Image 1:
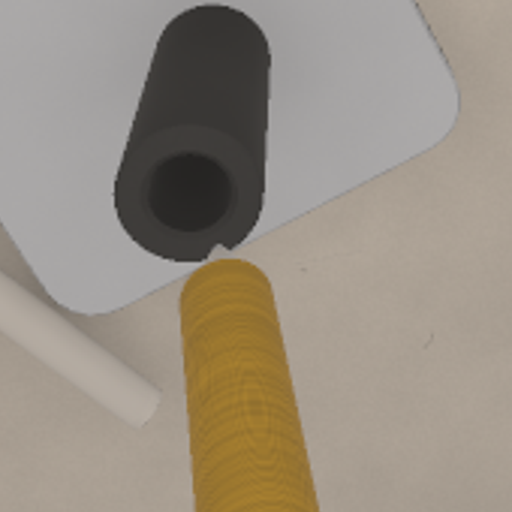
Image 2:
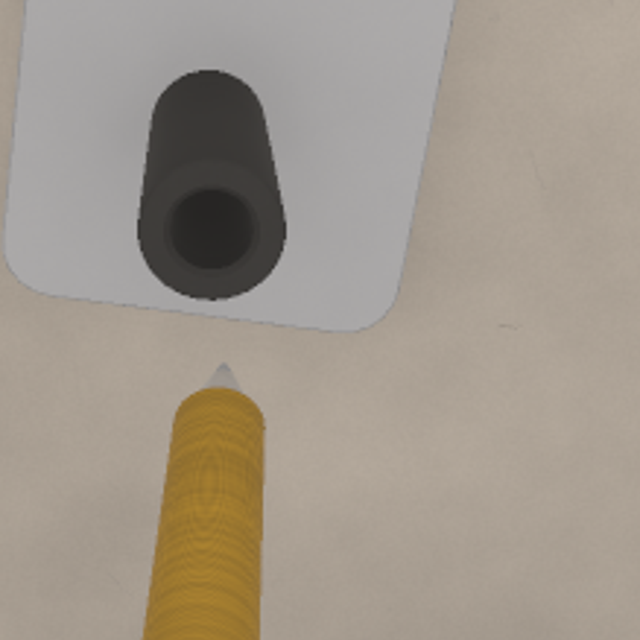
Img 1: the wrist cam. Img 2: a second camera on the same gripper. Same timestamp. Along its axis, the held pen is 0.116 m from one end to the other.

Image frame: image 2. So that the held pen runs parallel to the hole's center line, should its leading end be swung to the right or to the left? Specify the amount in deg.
left, 3.7 degrees
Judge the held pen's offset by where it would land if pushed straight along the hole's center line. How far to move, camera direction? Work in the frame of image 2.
7.5 mm toward the camera.
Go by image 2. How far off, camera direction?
7.5 mm too far from the camera.
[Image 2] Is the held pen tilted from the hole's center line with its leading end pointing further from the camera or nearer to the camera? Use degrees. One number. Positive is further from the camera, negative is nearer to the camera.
-5.3
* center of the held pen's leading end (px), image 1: (218,247)
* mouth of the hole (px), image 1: (189,195)
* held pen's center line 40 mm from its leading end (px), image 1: (248,450)
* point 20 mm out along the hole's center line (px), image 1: (177,265)
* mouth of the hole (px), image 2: (211,232)
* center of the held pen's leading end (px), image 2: (224,366)
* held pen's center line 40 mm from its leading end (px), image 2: (204,594)
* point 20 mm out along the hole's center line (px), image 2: (213,286)
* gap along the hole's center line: 26.5 mm
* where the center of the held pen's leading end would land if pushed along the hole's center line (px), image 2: (220,284)
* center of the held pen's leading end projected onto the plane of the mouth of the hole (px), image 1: (229,157)
